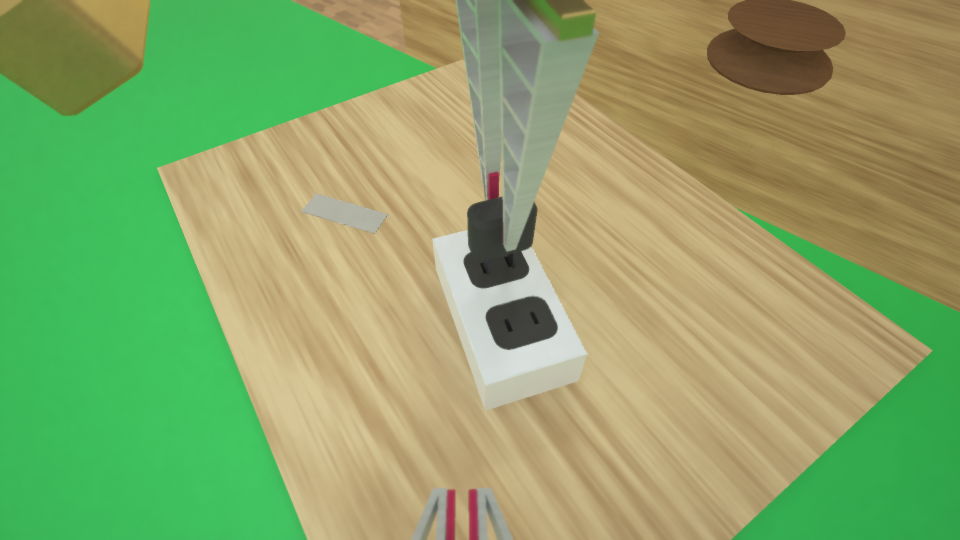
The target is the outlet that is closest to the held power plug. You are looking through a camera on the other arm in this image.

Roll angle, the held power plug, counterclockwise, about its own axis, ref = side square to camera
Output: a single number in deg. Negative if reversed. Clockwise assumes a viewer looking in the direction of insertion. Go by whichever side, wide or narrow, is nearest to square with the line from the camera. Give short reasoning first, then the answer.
Across its lower end, its midline runs from (485, 270) to (512, 263)
Square to the camera, that would run from (484, 265) to (513, 267)
So it's rolled about 22° counterclockwise
=> 22
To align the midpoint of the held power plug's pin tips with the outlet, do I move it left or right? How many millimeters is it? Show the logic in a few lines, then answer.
Lower end at (499, 266), outlet at (496, 264)
Gap along the axis ≈ 2.4 mm
Pushed straight in, it lands at (499, 269)
Its miss has a component of 3.1 px right
Scale that way ≈ 2.03 px/mm
Offset = 3.1 / 2.03 = 1.5 mm
=> 1.5 mm left
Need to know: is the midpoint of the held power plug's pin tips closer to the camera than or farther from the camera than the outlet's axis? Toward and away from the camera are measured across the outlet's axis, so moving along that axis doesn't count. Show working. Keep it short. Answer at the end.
Lower end at (499, 266), outlet at (496, 264)
Gap along the axis ≈ 2.4 mm
Pushed straight in, it lands at (499, 269)
Its miss has a component of 4.8 px closer to the camera
Scale that way ≈ 1.59 px/mm
Offset = 4.8 / 1.59 = 3.0 mm
=> Closer
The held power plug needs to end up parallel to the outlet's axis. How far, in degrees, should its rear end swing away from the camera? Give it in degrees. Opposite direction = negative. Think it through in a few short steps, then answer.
Lower end at (499, 266)
30 mm back along its center line: (501, 226)
If it were straight, that would be at (500, 224)
The difference has a component of 2.1 px closer to the camera
At about 1.67 px/mm, that's 2.1 / 1.67 = 1.3 mm
Its rear end leans asin(1.3 / 30) = 2° that way, so its lower end points farther from the camera
=> 2
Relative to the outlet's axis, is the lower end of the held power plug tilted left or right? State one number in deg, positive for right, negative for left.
-1
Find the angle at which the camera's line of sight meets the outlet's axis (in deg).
39
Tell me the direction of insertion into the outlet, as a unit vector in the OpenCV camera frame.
[0.01, 0.62, 0.78]
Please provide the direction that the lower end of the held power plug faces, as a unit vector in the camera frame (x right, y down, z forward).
[0.00, 0.59, 0.81]
